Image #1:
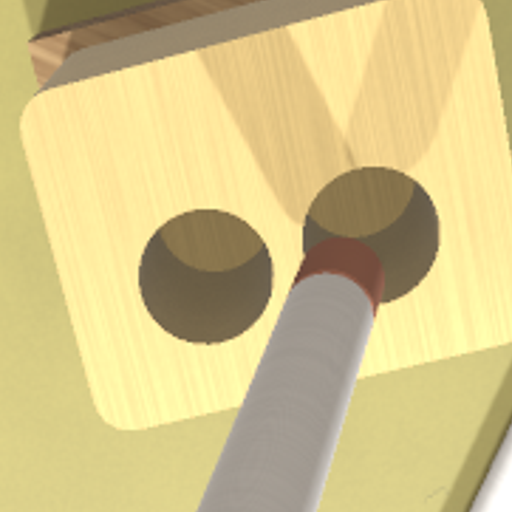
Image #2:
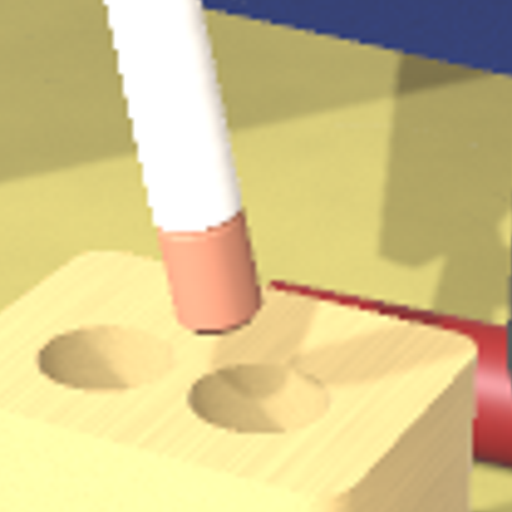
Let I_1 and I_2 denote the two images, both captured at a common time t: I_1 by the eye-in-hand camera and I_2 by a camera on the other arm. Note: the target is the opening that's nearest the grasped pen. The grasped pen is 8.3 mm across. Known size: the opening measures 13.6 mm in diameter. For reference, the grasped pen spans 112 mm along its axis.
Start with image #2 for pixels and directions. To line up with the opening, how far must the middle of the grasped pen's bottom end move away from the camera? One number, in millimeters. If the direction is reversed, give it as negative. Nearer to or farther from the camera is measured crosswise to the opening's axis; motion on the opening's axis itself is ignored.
-0.4
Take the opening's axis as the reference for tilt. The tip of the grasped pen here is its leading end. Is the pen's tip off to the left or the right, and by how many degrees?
The right, 11°
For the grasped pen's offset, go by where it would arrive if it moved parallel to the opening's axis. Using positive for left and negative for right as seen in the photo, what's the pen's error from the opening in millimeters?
+3.6 mm
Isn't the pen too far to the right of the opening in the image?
No
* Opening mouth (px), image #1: [370, 237]
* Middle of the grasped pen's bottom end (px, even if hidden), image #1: [342, 276]
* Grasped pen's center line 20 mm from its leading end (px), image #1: [314, 353]
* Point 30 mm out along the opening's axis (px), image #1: [388, 308]
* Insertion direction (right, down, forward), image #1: [0.07, -0.43, 0.90]
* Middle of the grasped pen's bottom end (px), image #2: [221, 318]
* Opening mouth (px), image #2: [259, 398]
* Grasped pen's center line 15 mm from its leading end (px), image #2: [190, 173]
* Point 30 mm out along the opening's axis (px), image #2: [262, 103]
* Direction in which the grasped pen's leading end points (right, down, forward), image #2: [0.19, 0.92, 0.34]
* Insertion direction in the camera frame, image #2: [0.00, 0.93, 0.36]
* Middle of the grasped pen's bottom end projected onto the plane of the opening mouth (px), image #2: [221, 395]
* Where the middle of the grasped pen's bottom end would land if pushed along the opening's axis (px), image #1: [339, 258]
